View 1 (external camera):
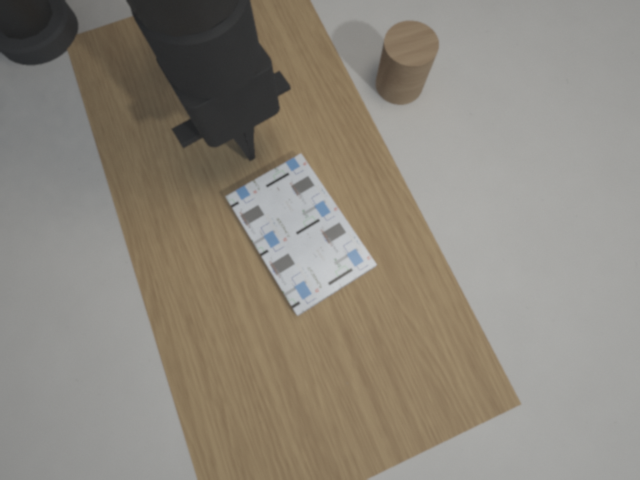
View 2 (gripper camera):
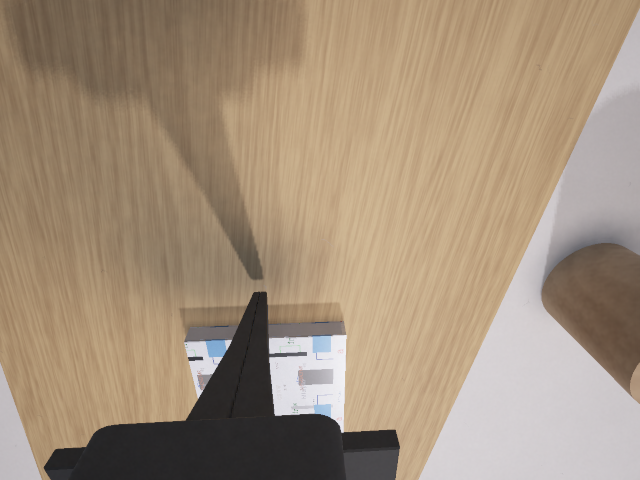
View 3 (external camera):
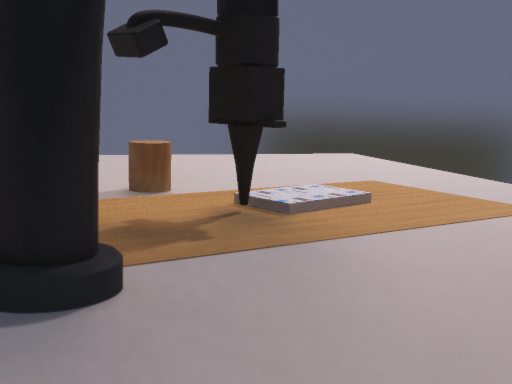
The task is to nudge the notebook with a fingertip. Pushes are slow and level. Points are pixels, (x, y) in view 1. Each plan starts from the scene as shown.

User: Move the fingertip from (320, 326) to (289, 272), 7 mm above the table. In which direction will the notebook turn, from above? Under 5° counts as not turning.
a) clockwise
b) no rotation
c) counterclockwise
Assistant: a

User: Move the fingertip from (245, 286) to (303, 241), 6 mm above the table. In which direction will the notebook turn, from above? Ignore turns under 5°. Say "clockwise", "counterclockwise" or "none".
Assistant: counterclockwise

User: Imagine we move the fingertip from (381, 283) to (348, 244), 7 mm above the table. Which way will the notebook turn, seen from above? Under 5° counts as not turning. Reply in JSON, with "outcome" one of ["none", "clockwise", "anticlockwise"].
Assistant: {"outcome": "anticlockwise"}

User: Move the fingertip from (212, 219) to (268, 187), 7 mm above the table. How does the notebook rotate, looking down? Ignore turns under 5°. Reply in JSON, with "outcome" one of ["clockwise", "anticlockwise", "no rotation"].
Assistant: {"outcome": "clockwise"}

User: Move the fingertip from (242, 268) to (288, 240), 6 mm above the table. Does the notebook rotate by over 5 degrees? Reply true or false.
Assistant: false

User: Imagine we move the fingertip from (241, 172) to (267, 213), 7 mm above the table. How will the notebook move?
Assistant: It slides, and turns counterclockwise by about 5° (seen from above).

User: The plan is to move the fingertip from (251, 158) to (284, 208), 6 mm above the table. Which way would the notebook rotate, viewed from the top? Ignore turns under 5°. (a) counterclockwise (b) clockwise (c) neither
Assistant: c

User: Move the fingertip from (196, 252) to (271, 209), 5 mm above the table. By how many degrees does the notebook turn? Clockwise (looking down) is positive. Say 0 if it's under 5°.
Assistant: 18

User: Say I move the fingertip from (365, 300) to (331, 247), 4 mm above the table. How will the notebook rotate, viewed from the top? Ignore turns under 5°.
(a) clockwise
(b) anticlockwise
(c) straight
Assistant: b

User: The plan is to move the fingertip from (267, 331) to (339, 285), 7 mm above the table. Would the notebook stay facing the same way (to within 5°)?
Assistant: No.

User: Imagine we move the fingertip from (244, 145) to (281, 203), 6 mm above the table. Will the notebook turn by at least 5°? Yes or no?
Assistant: No

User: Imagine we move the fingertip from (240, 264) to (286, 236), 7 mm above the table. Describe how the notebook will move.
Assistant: It slides along with almost no turn.

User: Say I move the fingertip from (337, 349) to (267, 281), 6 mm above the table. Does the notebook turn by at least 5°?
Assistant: Yes

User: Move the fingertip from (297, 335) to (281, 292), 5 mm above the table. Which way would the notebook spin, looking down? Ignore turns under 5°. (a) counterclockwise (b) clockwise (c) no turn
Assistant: c
